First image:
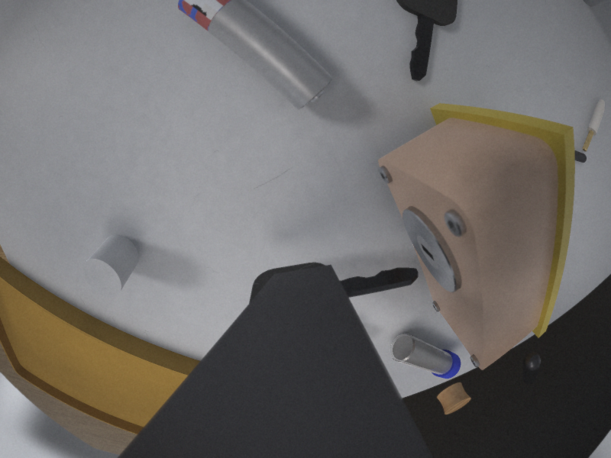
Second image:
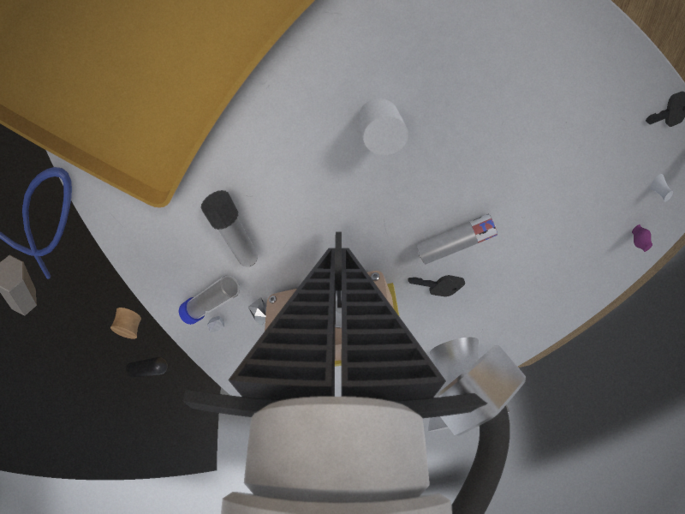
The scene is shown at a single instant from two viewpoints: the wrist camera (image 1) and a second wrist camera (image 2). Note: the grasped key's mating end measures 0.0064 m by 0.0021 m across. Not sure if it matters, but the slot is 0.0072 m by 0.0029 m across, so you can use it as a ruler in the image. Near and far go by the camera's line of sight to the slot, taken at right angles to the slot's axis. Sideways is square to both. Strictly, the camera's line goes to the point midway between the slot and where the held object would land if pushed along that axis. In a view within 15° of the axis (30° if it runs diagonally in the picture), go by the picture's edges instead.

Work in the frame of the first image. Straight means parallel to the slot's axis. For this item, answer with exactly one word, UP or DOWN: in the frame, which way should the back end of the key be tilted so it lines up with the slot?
DOWN
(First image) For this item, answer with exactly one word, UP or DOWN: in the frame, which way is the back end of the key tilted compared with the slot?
UP
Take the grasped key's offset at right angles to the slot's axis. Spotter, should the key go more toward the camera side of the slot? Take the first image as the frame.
No
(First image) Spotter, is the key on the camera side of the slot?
Yes
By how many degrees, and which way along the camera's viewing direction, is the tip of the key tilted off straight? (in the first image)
8° away from the camera
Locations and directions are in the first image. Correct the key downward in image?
No
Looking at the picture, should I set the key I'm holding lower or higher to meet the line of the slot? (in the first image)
higher
